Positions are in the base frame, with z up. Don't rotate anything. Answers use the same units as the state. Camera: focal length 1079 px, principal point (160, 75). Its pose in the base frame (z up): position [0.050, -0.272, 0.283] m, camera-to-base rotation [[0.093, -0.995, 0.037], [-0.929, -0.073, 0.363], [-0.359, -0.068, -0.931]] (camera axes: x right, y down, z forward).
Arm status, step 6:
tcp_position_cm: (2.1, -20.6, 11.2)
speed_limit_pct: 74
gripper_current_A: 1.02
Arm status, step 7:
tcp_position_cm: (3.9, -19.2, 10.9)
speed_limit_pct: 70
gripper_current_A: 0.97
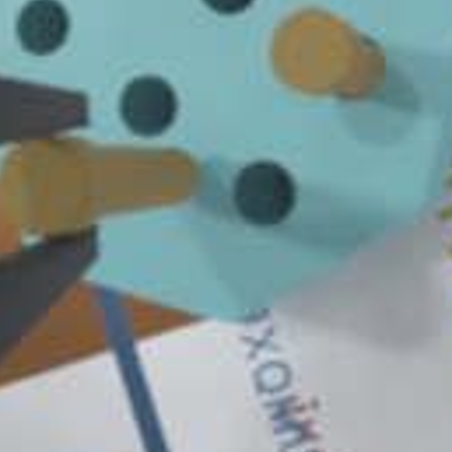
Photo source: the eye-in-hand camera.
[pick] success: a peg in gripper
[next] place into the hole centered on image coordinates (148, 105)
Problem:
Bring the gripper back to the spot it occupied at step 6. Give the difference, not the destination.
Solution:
(-1.8, -1.4, 0.3)

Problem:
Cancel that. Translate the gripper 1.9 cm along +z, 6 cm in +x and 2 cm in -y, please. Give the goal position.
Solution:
(9.9, -21.2, 12.8)

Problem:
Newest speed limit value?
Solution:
70%

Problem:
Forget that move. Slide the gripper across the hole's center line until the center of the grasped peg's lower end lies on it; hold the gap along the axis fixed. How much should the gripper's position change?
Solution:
(1.6, 1.1, 0.0)
